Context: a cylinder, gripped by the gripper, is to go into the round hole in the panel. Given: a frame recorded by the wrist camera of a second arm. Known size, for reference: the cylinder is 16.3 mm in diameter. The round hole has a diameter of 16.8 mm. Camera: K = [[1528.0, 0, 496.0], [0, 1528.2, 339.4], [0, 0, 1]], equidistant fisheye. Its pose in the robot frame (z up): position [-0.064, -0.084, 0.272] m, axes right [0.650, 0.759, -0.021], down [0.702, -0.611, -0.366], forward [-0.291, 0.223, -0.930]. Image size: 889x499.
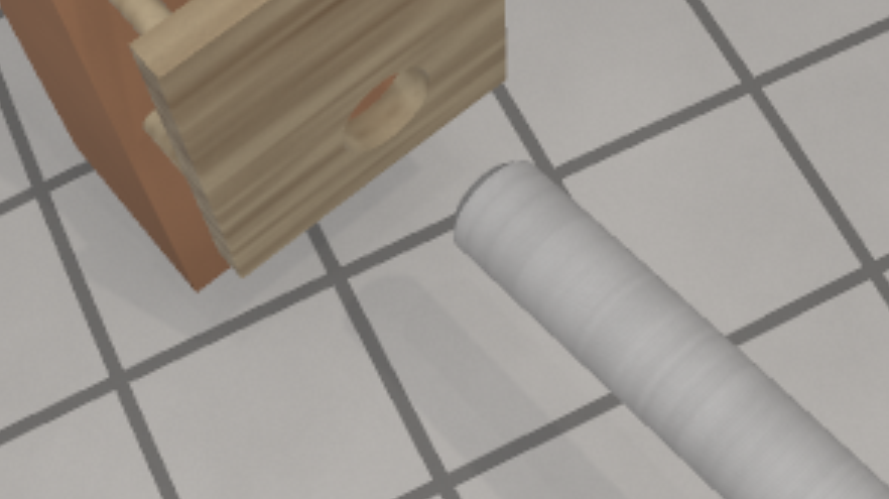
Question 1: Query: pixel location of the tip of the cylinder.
[486, 196]
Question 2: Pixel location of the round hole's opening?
[386, 110]
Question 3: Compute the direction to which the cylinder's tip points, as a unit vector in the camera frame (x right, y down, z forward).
[-0.67, -0.65, 0.36]
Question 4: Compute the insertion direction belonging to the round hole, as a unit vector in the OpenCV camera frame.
[-0.65, -0.70, 0.29]
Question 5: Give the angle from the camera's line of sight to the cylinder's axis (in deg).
64.7°
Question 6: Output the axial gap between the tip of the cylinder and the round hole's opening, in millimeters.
21 mm
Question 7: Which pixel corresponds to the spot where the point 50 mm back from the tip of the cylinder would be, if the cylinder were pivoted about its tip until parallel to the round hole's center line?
[722, 443]
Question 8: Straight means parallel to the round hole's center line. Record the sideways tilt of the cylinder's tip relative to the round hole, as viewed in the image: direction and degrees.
Left, 3.1°
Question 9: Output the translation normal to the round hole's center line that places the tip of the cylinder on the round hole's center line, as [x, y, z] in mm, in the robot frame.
[0.0, -1.9, 0.0]
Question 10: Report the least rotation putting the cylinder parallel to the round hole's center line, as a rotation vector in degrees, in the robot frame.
[0, 5, -2]
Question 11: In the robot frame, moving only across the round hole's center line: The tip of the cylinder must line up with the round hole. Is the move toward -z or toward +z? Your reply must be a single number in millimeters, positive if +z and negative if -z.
0
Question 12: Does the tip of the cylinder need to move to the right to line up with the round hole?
No
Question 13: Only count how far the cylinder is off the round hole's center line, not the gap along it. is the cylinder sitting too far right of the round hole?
yes
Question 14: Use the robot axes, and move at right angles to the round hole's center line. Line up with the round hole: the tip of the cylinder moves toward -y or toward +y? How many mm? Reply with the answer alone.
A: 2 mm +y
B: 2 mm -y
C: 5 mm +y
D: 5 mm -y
B
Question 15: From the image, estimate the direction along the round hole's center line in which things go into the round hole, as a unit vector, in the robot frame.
[-1.00, 0.00, 0.00]
